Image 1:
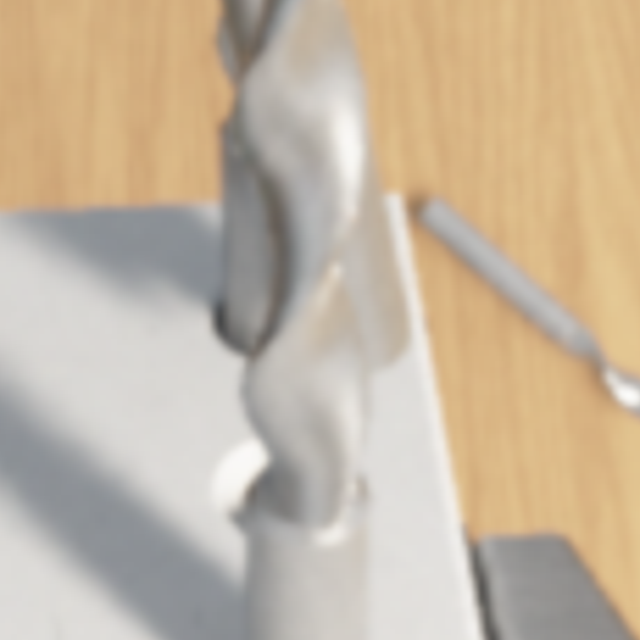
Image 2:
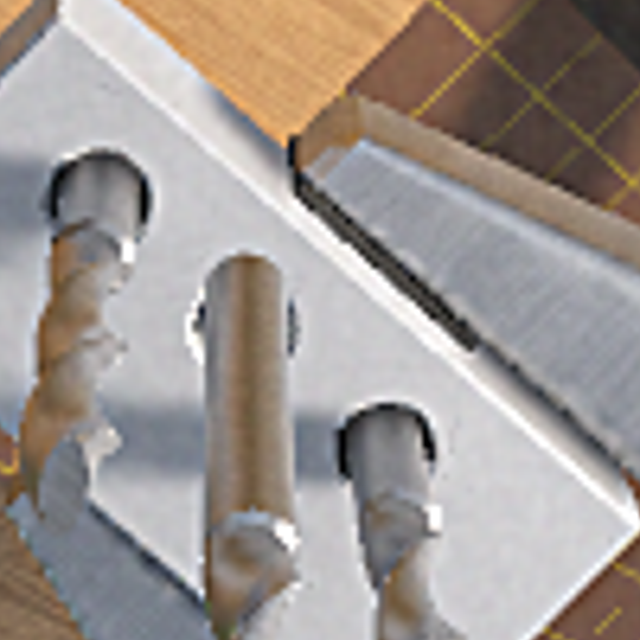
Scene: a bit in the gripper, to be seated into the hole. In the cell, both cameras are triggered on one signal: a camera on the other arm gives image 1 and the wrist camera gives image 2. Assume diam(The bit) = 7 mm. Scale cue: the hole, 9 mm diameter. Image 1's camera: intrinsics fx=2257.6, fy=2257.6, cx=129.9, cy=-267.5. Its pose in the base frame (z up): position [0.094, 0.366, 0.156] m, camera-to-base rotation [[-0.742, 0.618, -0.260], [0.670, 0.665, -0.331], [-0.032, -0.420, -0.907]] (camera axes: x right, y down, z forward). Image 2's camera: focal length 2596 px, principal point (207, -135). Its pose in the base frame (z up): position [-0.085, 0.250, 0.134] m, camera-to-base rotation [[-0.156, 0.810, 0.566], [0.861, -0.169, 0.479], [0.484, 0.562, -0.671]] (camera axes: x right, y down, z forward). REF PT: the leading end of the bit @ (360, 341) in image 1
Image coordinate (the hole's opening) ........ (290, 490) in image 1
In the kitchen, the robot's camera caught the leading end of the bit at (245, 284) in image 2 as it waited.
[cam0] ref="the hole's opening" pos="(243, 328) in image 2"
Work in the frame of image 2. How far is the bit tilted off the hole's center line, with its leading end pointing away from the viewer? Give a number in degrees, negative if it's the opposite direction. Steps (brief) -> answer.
Leading end at (245, 284)
30 mm back along its center line: (249, 497)
If it were straight, that would be at (252, 418)
The difference has a component of 82.6 px away from the viewer
At about 12.65 px/mm, that's 82.6 / 12.65 = 6.5 mm
Its back end leans asin(6.5 / 30) = 13° that way, so its leading end points toward the viewer
=> -13
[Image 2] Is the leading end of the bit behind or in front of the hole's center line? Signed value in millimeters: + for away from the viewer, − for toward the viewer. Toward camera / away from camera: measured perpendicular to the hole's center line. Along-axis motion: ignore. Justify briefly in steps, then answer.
Image 2: leading end at (245, 284), hole at (243, 328)
Image 1: leading end at (360, 341), hole at (290, 490)
Let g be the gap along the axis, d the offset away from image 2's camera, and s the offset to the right in image 2
s ≈ 0.4 mm
In image 2 it looks -3.7 mm out along the axis: 0.34 g + 0.94 d = -3.7
In image 1 it looks 9.1 mm out along the axis: 0.73 g - 0.51 d - 0.45 s = 9.1
Solving: g = 8.0 mm, d = -6.8 mm
=> -6.8
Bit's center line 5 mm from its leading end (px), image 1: (348, 288)
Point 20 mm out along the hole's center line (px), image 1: (284, 238)
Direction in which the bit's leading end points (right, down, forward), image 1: [0.21, 0.82, 0.53]
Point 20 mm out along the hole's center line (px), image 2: (247, 413)
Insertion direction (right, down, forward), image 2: [0.00, -0.17, 0.98]
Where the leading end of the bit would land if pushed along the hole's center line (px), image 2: (243, 254)
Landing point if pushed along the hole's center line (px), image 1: (361, 436)
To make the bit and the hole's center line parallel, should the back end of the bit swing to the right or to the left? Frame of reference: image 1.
Right
